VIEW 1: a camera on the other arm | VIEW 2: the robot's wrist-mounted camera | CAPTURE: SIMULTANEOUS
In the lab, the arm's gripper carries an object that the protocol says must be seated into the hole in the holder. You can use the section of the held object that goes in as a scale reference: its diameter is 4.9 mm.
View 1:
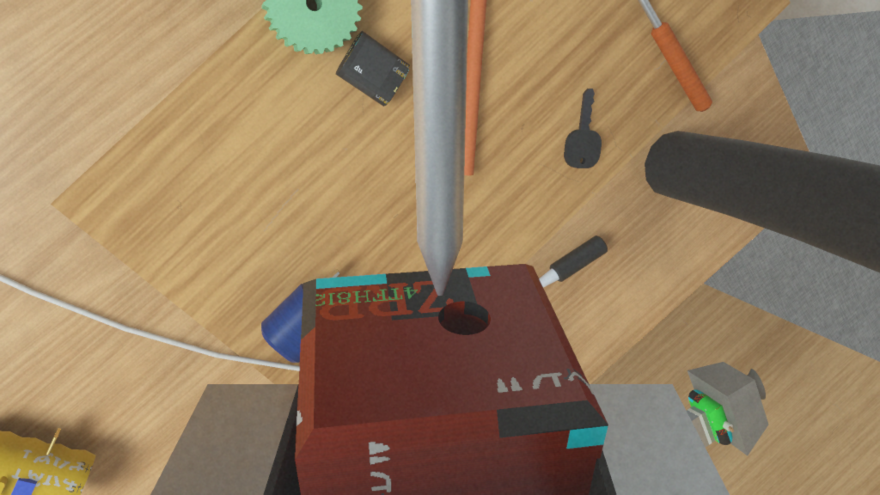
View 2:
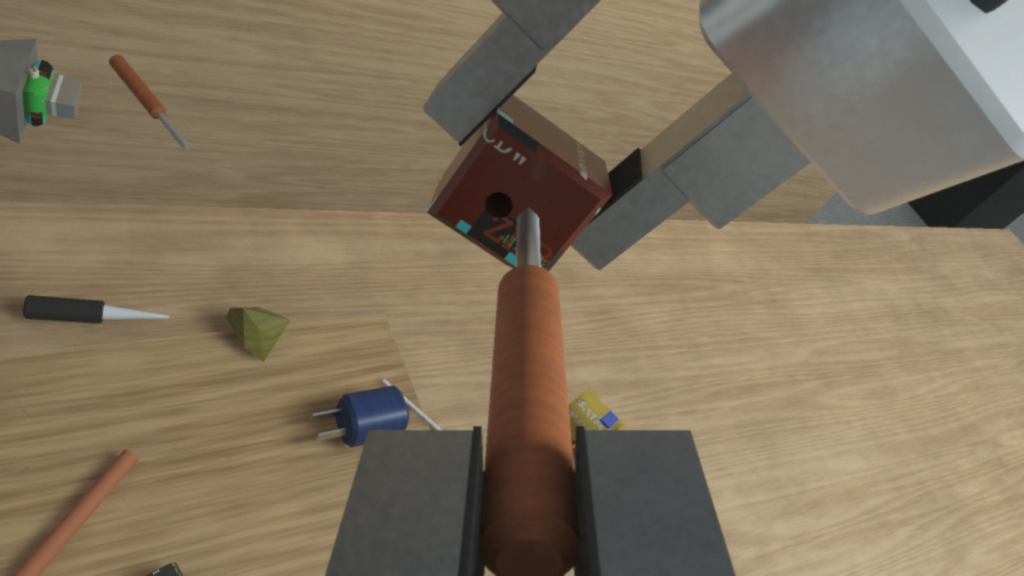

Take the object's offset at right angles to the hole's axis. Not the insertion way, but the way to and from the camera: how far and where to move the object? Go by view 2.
3.6 mm farther from the camera
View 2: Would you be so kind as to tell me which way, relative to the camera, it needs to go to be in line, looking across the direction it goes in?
Away from the camera
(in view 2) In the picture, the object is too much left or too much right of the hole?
Too much right
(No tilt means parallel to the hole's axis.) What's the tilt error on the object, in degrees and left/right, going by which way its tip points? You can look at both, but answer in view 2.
1.6° left
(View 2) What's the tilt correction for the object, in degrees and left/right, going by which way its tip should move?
1.6° right
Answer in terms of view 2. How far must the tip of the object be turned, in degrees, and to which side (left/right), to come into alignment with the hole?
1.6 degrees, right
